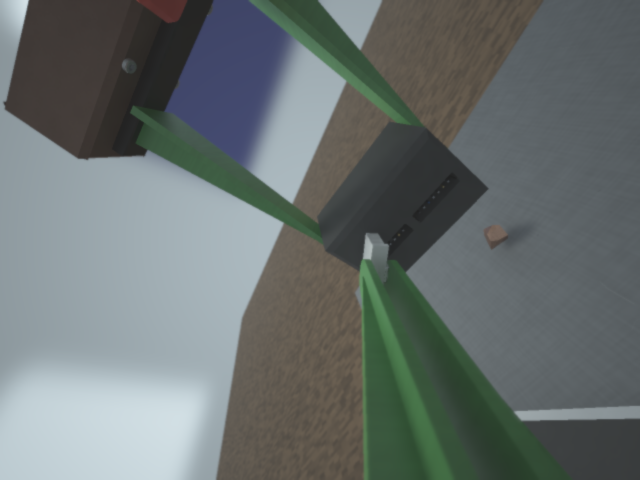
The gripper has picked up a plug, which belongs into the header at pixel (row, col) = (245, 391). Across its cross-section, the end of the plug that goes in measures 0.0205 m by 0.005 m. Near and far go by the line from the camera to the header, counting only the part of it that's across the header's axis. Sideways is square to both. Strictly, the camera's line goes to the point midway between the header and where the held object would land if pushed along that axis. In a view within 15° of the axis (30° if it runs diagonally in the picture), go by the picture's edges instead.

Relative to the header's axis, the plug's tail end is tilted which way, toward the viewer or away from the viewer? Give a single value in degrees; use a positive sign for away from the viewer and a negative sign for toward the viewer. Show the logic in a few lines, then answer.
If it were straight, the plug would be seen about 35° from end-on
It's seen about 26° from end-on
Its tail end leans 35 - 26 = 9° toward the viewer, so its leading end points away from the viewer
So: -9
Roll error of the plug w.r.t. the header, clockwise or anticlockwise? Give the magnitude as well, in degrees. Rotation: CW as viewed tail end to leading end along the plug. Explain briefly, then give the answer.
Across its leading end, its midline runs from (363,256) to (375,257)
Matched to the header, that would run from (364,253) to (374,260)
So it's rolled about 34° anticlockwise
So: 34 degrees anticlockwise
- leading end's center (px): (369,256)
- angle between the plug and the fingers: 0 degrees
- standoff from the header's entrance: 1.5 mm
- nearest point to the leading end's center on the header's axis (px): (393,247)
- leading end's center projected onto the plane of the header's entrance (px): (368,254)
